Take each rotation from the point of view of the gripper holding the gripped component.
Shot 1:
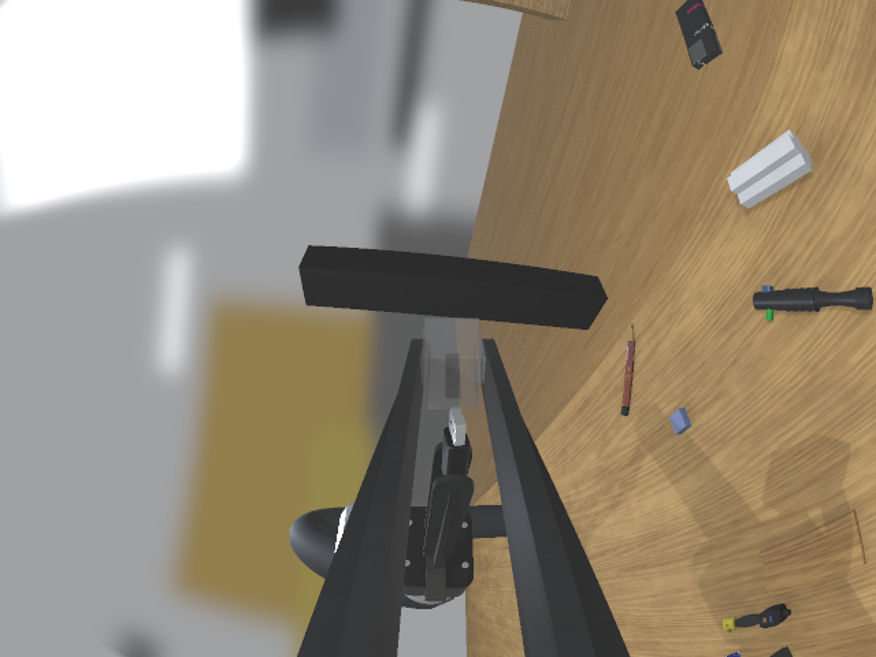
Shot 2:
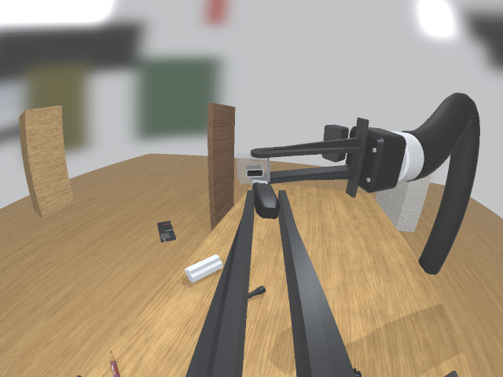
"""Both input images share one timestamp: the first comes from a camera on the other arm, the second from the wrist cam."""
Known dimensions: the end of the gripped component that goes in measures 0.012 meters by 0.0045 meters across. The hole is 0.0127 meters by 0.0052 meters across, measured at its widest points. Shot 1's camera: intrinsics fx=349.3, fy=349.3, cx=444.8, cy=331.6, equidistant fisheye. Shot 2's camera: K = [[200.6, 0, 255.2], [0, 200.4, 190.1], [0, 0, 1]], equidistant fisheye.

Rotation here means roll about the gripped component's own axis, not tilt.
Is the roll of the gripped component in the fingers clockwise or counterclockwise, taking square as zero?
Clockwise
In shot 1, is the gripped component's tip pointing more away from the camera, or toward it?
Toward
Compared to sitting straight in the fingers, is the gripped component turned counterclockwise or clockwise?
Clockwise
